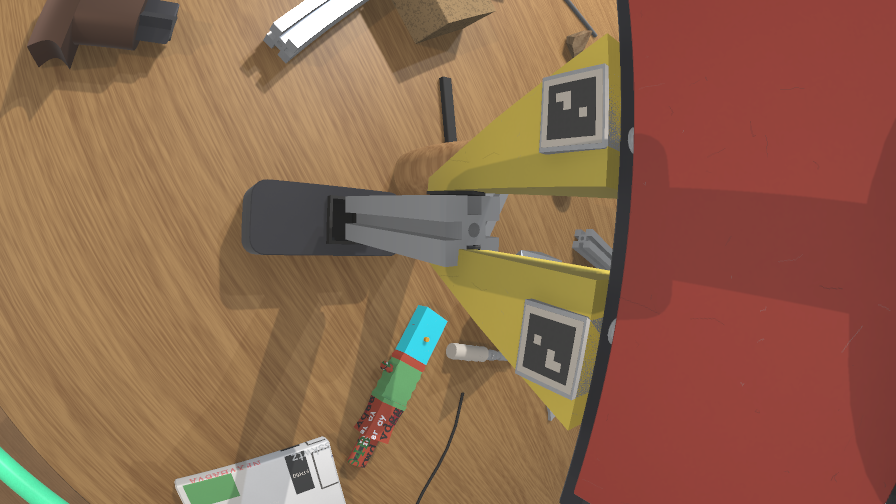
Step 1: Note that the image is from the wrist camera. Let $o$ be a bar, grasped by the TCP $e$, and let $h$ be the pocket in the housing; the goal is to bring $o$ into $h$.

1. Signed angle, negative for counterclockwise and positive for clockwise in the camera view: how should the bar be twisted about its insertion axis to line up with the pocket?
5°

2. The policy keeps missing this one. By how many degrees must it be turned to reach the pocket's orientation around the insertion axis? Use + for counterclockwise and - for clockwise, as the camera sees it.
-5°

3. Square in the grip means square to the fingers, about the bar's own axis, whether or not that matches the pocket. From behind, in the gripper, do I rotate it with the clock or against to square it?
with

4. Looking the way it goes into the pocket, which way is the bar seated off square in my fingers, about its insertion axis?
Counterclockwise

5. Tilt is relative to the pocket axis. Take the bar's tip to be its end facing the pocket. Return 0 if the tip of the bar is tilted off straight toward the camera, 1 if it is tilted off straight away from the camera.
1

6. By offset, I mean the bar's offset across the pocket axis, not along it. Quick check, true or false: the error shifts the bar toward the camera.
False

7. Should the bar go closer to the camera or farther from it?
Closer

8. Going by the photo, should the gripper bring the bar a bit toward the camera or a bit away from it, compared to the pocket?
A bit toward the camera, 2 mm.

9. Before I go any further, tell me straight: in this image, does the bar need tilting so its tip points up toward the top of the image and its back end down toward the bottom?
No
